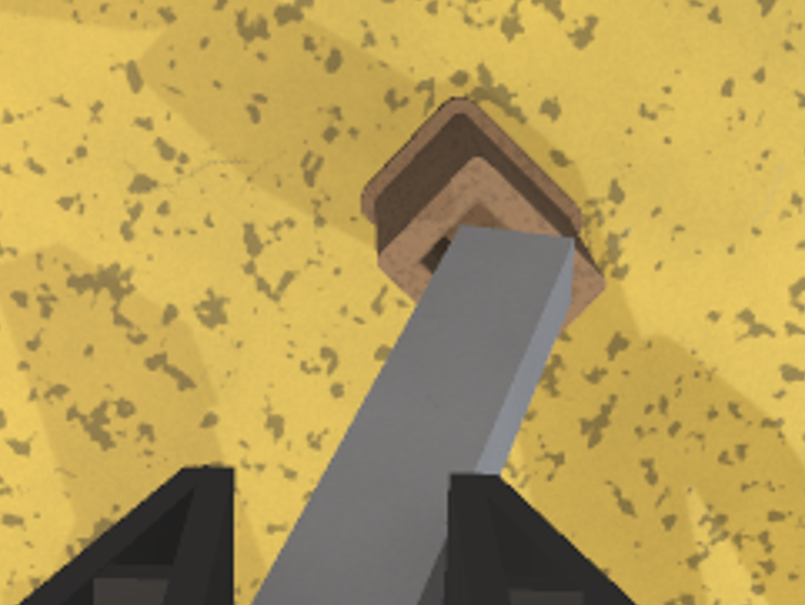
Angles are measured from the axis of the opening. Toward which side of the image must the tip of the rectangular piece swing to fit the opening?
Left

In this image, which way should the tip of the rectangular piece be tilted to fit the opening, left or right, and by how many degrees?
Left, 16 degrees

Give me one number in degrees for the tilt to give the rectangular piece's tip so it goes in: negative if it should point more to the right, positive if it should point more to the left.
+16°

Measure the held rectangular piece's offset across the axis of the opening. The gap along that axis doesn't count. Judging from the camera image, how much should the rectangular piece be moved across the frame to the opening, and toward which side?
2 mm toward the left

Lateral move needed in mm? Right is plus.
-2 mm

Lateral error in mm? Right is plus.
2 mm

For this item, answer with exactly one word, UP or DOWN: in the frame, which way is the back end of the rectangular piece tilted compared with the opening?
DOWN

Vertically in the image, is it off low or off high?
High

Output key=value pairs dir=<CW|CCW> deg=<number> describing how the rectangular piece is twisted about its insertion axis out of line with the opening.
dir=CCW deg=42

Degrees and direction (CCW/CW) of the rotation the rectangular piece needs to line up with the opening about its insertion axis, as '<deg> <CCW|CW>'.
42 CW

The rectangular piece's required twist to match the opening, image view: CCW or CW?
CW
